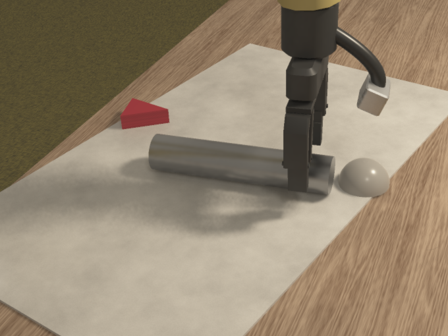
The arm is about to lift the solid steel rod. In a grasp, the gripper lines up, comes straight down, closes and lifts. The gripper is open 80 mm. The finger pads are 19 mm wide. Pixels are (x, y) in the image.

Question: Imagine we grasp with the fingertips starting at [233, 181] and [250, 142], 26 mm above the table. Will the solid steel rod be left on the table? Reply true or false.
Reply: true
